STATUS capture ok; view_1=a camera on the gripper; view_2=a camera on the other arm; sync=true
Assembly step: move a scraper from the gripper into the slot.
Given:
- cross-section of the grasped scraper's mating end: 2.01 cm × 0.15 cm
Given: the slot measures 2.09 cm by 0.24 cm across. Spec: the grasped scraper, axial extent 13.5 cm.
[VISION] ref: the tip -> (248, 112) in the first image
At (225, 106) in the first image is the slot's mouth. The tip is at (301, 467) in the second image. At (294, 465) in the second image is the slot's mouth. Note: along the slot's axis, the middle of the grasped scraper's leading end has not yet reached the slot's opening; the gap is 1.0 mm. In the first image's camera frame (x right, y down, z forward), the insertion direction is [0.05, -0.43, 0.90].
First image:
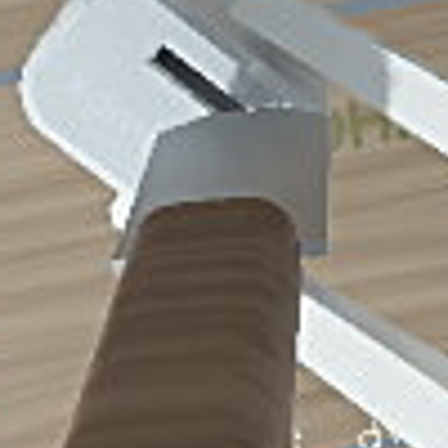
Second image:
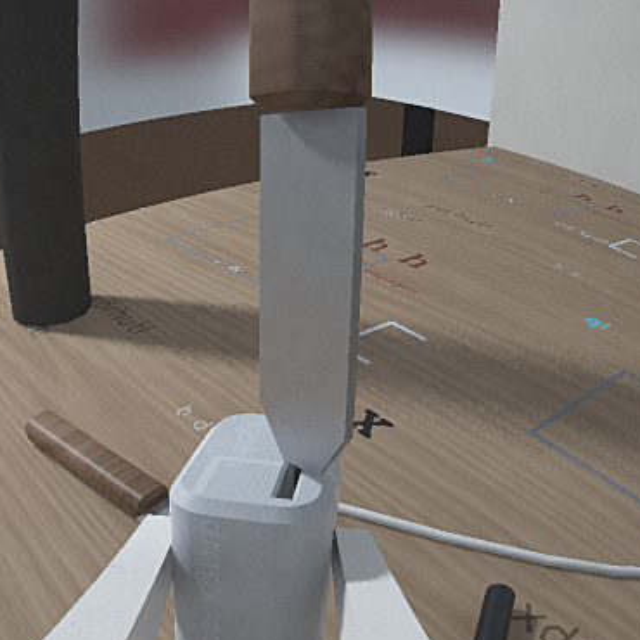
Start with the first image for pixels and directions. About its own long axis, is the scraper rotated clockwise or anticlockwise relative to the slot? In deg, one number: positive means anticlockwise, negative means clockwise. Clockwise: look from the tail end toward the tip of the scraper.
46
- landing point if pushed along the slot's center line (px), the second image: (300, 473)
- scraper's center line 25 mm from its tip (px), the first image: (235, 173)
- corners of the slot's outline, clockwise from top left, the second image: (296, 439), (310, 441), (291, 497), (275, 495)
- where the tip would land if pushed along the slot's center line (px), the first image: (248, 110)
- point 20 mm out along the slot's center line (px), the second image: (301, 339)
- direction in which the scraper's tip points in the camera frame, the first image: [0.08, -0.45, 0.89]
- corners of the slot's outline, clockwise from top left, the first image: (163, 45), (299, 152), (286, 166), (151, 60)
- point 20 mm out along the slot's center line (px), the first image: (218, 149)
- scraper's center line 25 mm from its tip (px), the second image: (305, 301)
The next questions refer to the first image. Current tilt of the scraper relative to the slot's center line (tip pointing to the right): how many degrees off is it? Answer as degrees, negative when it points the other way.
1
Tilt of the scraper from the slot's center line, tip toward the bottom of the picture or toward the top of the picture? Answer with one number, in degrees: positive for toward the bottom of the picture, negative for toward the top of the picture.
-1
